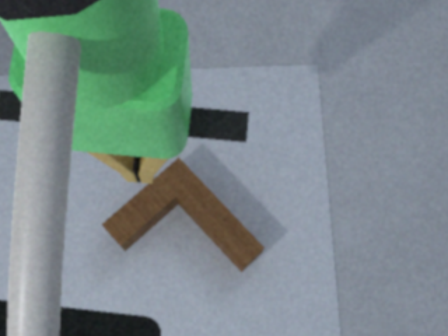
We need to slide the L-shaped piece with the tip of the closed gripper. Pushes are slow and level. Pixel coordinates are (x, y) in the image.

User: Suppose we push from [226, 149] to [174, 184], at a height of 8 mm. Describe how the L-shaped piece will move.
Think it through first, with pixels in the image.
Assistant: In the image, it goes mostly left.
The center of mass is at [184, 214].
The push's line passes above the center of mass.
Pushing left, above the center of mass, turns it counterclockwise.
Answer: It slides, and turns counterclockwise by about 25° (seen from above).
